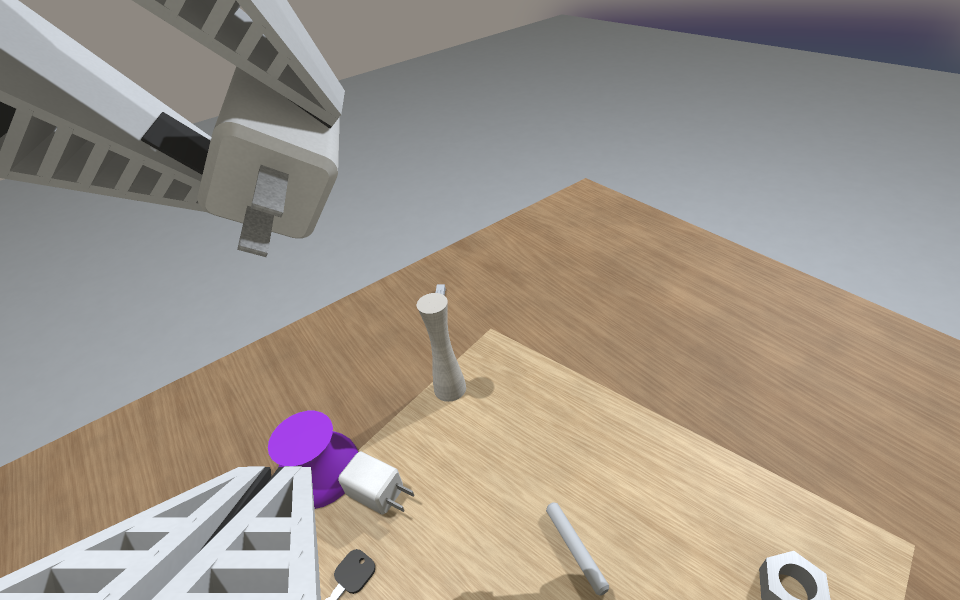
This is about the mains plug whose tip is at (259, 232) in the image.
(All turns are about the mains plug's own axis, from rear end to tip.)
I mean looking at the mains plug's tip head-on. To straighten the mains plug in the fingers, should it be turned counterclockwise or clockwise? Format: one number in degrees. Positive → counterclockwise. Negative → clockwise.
-14
